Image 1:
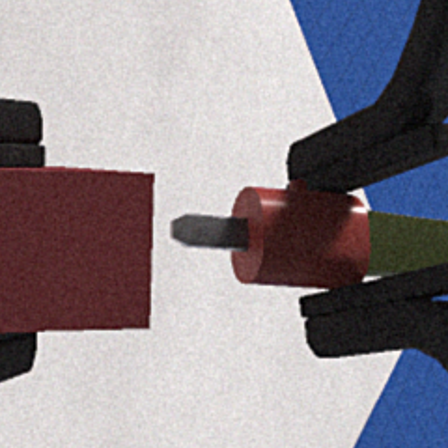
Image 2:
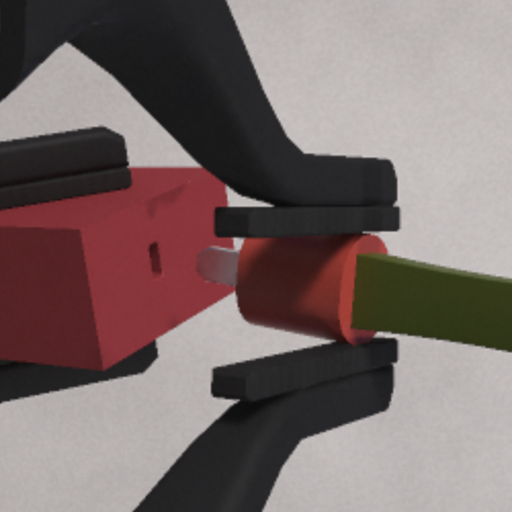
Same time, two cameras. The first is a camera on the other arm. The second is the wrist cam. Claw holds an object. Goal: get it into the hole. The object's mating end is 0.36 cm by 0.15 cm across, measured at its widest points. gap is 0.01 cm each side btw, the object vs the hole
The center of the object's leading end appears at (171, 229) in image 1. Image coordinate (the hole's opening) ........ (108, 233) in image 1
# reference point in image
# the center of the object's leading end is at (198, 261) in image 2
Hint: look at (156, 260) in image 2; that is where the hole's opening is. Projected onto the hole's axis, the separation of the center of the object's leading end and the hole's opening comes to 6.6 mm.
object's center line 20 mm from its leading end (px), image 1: (345, 242)
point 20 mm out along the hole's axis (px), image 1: (277, 234)
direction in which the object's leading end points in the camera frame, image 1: [-0.98, -0.08, -0.19]
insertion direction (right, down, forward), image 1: [-0.96, -0.02, -0.29]
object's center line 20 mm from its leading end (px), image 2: (361, 289)
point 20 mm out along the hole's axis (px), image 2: (318, 269)
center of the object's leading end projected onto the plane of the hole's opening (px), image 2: (148, 259)
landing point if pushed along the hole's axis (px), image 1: (113, 229)

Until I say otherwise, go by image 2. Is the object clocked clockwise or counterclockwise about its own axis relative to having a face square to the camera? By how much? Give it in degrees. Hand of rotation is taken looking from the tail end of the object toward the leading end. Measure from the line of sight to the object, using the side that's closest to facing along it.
8 deg counterclockwise

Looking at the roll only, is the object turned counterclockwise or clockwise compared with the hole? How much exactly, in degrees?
15 deg clockwise

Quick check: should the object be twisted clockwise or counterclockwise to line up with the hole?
counterclockwise

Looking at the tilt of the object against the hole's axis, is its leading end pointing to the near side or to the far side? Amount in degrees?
4 deg to the far side

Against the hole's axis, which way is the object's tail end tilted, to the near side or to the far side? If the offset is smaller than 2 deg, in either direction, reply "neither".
near side

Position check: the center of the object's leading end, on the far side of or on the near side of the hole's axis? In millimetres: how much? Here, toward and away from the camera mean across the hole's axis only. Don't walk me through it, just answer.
1.5 mm to the near side

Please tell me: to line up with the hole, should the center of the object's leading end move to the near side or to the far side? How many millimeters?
1.5 mm to the far side
